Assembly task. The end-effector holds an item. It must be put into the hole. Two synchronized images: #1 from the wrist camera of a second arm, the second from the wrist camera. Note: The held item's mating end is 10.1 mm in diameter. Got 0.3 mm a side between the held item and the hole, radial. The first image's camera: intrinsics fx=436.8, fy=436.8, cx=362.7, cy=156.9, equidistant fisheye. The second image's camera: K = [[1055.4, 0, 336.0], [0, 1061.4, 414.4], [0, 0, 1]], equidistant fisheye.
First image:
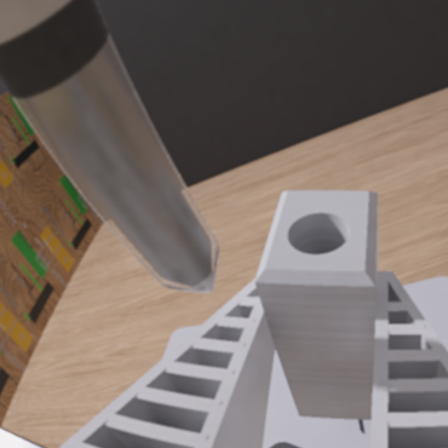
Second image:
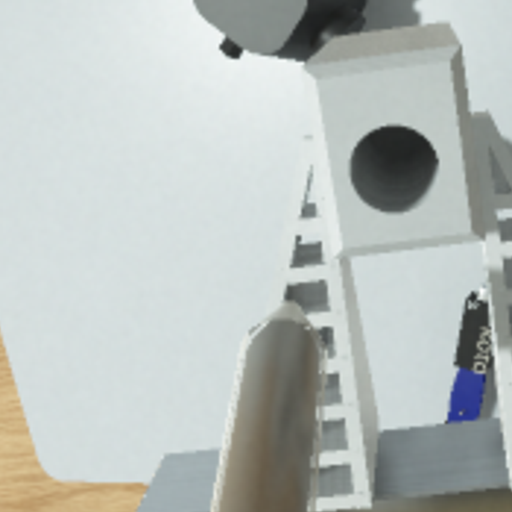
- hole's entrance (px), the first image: [318, 232]
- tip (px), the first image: [207, 285]
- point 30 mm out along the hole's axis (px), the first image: [299, 62]
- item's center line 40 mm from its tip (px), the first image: [61, 68]
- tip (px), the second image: [289, 309]
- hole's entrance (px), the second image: [394, 169]
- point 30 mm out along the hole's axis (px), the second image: [387, 233]
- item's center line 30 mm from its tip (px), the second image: [267, 482]
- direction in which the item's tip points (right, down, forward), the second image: [0.04, -0.65, 0.76]
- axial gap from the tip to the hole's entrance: 2.1 mm
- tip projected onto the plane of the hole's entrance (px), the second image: [291, 304]
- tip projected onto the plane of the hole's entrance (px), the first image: [210, 294]
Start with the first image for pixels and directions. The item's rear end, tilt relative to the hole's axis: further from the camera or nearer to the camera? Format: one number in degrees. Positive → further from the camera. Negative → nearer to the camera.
-15
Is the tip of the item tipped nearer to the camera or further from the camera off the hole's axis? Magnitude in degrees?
further, 15 degrees
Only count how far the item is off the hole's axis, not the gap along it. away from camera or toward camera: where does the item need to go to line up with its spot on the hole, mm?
away from camera, 8.4 mm
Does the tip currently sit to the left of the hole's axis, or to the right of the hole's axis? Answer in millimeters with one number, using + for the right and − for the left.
-19.3
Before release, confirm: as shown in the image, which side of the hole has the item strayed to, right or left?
Left
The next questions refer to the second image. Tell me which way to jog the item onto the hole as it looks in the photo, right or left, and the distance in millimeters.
Right, 7.7 millimeters
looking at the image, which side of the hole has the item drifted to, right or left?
left
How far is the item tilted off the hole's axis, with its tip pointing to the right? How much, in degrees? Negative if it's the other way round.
-6
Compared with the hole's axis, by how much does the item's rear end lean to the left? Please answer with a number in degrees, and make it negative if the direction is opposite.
-6
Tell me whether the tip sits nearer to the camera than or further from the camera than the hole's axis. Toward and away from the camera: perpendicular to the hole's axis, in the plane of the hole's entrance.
further
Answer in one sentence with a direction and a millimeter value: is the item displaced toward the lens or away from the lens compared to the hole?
It is displaced 19.6 mm away from the lens.
